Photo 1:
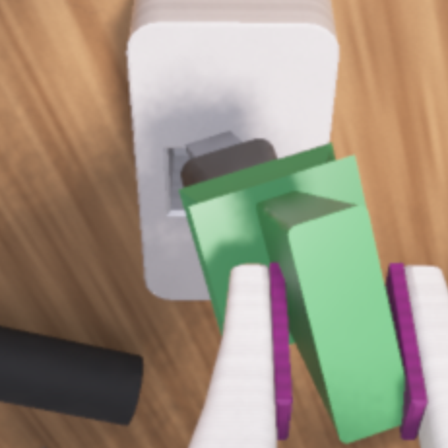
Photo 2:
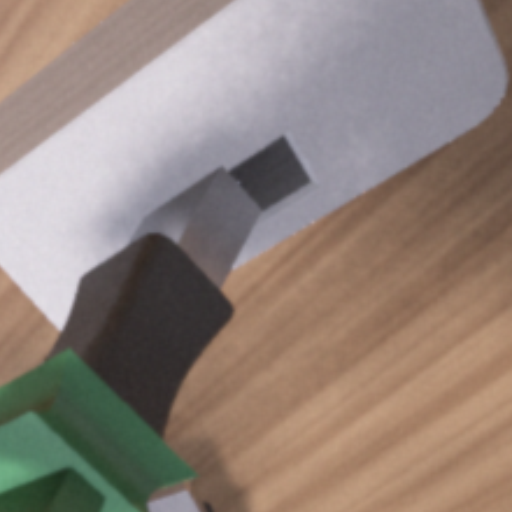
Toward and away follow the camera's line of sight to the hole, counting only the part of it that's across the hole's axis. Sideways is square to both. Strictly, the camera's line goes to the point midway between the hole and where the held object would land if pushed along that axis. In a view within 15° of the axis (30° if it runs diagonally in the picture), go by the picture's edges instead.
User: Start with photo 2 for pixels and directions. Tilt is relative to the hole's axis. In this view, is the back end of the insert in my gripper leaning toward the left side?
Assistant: Yes
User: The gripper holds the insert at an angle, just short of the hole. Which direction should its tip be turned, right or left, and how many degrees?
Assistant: Left, 29 degrees
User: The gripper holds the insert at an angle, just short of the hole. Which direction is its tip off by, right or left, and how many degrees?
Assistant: Right, 29 degrees
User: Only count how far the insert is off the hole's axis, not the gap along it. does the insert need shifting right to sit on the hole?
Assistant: yes
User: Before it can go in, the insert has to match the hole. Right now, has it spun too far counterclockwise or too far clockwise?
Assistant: counterclockwise
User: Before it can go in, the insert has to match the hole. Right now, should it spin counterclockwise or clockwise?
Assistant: clockwise
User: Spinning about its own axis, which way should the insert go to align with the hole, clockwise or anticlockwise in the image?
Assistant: It should go clockwise.
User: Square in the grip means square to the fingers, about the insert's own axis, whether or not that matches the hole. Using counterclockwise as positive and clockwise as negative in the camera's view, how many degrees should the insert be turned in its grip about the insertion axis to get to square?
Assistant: -16°
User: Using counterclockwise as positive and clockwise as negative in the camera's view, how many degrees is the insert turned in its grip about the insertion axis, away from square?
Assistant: +16°
